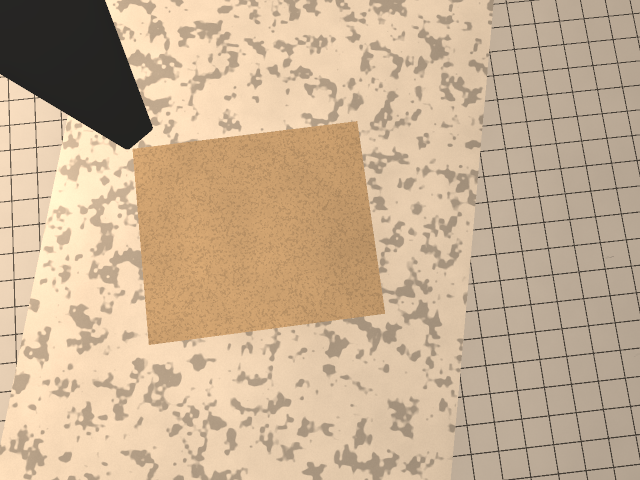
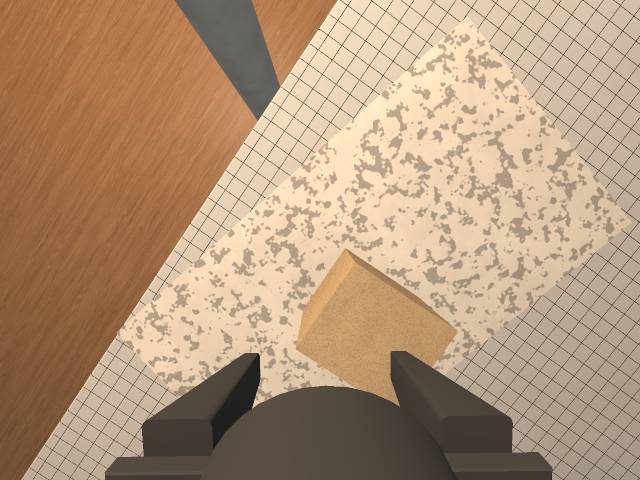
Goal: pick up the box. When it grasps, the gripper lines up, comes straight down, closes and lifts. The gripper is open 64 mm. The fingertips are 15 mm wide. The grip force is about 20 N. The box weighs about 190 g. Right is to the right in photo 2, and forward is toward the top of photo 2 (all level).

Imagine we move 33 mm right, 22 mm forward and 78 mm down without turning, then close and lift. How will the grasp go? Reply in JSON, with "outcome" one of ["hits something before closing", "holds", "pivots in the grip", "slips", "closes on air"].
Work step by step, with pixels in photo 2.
Open fingertips: [325, 285] and [411, 284]
Their height above the table: 101 mm
Way in: clear.
Between the pads: nothing. They close 2 mm short of it.
Answer: {"outcome": "closes on air"}
